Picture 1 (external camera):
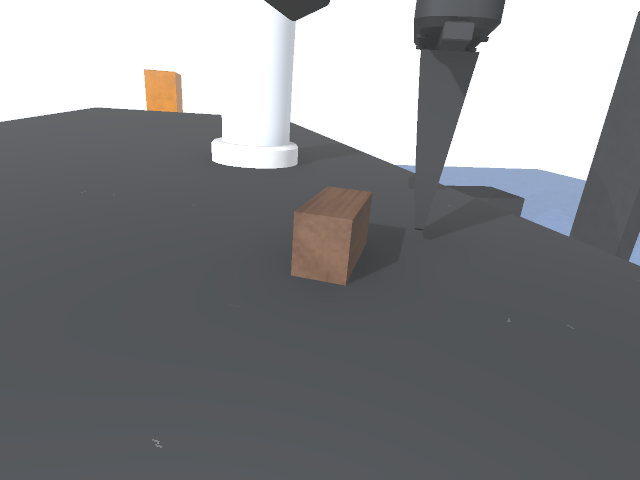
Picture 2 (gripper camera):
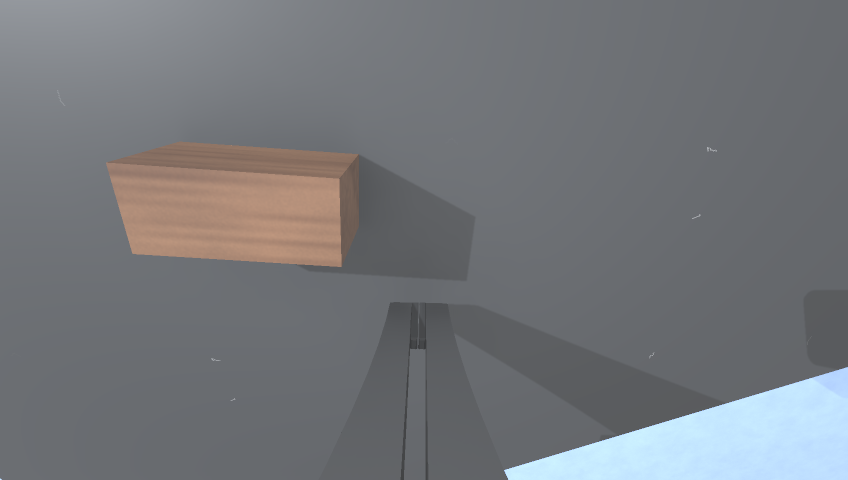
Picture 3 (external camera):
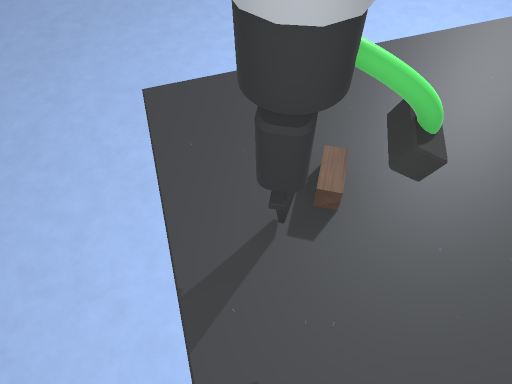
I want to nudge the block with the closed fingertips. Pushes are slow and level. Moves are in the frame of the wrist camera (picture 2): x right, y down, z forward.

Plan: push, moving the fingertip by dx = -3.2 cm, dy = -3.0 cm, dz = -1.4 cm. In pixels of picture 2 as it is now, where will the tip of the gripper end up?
(308, 212)

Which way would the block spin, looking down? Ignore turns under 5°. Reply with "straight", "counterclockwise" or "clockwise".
counterclockwise
